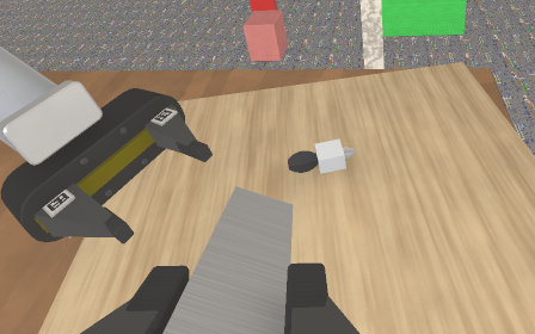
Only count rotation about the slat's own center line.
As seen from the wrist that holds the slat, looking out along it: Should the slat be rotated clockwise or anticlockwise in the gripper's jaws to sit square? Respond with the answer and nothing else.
anticlockwise

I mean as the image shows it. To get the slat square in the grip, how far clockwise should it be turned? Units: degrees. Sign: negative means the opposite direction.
-18.2

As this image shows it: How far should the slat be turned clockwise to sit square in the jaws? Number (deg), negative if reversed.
-18.2
